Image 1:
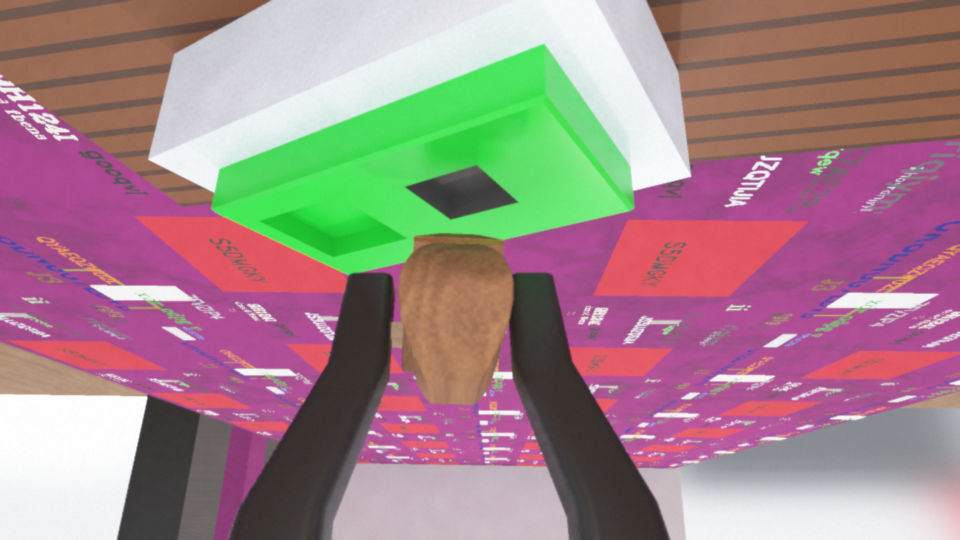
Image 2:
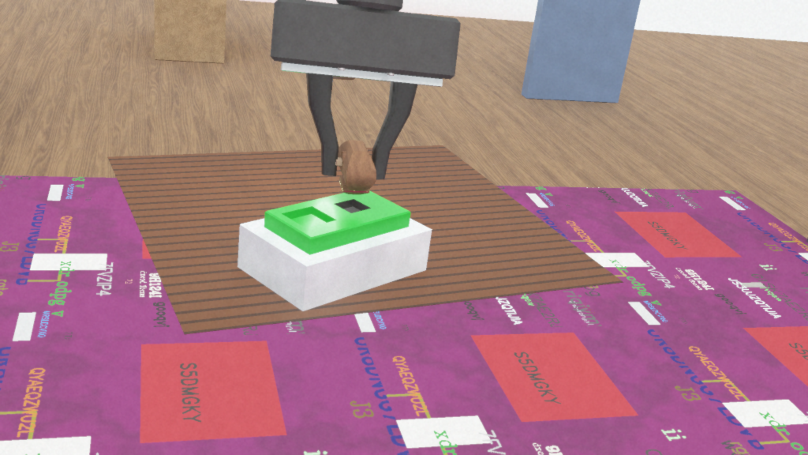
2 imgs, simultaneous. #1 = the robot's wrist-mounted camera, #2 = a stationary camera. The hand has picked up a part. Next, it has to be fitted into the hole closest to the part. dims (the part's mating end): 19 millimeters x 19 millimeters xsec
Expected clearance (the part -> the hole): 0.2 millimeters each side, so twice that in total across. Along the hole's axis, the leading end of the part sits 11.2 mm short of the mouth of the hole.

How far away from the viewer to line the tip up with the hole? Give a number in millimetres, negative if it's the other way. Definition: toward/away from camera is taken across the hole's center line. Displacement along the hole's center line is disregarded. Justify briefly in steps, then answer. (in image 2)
Image 2: tip at (353, 192), hole at (352, 206)
Image 1: tip at (459, 241), hole at (462, 194)
Let g be the gap along the axis, d the offset away from image 2's camera, and s the offset to the right in image 2
s ≈ -0.2 mm
In image 2 it looks 9.6 mm out along the axis: 0.92 g + 0.39 d = 9.6
In image 1 it looks 10.6 mm out along the axis: 0.88 g - 0.47 d + 0.08 s = 10.6
Solving: g = 11.2 mm, d = -1.7 mm
Answer: 1.7
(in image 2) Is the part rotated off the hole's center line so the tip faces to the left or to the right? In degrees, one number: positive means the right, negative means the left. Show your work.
Tip at (353, 192)
30 mm back along its center line: (357, 152)
If it were straight, that would be at (357, 152)
The difference has a component of 0.6 px to the left
At about 1.44 px/mm, that's 0.6 / 1.44 = 0.4 mm
Its back end leans asin(0.4 / 30) = 1° that way, so its tip points to the right
Answer: 1
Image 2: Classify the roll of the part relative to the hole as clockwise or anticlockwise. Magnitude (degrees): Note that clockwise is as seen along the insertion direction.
clockwise, 33°
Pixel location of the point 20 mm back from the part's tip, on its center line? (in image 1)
(455, 325)
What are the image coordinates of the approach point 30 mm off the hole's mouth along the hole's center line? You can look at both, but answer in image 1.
(458, 318)
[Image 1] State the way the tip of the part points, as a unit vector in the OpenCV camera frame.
[0.03, -0.92, 0.38]
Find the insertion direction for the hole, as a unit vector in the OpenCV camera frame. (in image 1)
[0.02, -0.93, 0.37]
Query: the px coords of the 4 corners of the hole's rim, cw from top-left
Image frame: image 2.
(333, 203), (353, 198), (371, 208), (351, 213)
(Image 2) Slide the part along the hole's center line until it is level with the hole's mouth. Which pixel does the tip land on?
(352, 206)
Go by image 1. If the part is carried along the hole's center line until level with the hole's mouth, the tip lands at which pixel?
(460, 198)
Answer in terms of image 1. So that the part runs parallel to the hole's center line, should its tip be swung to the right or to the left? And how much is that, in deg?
left, 1°
